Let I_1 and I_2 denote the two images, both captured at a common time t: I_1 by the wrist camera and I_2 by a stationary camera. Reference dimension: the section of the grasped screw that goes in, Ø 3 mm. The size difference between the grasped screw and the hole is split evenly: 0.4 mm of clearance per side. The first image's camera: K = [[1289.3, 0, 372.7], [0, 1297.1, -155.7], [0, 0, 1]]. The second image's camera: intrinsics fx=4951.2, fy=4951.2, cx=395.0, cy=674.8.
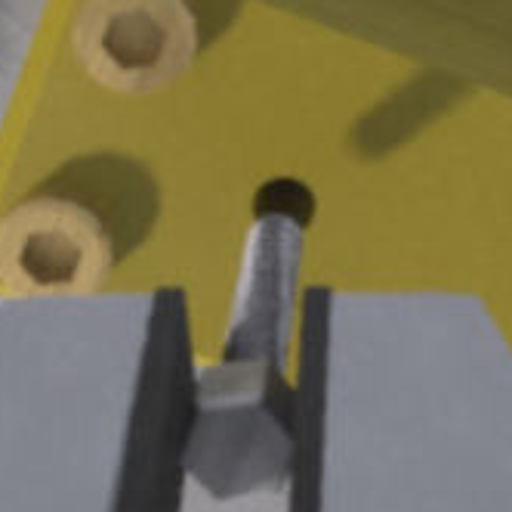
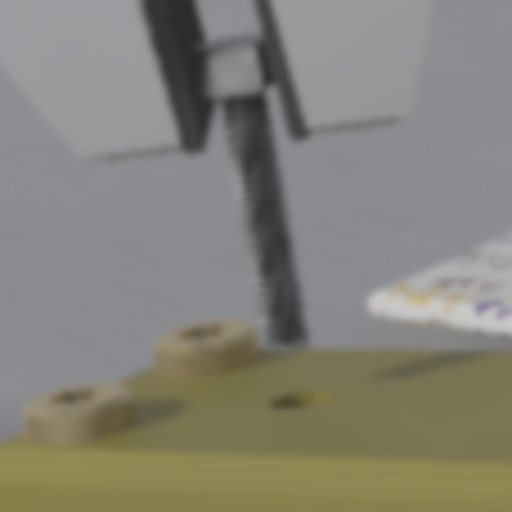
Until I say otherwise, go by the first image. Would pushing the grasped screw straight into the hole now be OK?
Yes. It's lined up and straight, so push it straight in.
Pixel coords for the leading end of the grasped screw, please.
(275, 238)
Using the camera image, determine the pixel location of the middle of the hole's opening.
(284, 207)
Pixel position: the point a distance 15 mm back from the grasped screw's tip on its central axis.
(246, 404)
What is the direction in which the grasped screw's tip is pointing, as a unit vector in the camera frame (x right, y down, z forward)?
[0.01, -0.17, 0.98]
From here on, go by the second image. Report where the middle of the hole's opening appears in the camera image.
(300, 400)
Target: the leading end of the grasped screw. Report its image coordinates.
(286, 345)
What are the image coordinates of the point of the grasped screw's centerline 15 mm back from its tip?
(243, 96)
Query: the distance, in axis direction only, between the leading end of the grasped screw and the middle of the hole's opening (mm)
3.4 mm
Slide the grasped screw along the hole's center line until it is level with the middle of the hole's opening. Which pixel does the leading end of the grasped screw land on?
(295, 401)
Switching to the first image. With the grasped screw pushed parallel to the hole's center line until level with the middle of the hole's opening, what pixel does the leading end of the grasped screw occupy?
(279, 209)
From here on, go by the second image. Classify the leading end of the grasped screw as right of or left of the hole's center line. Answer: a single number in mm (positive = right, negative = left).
-0.3
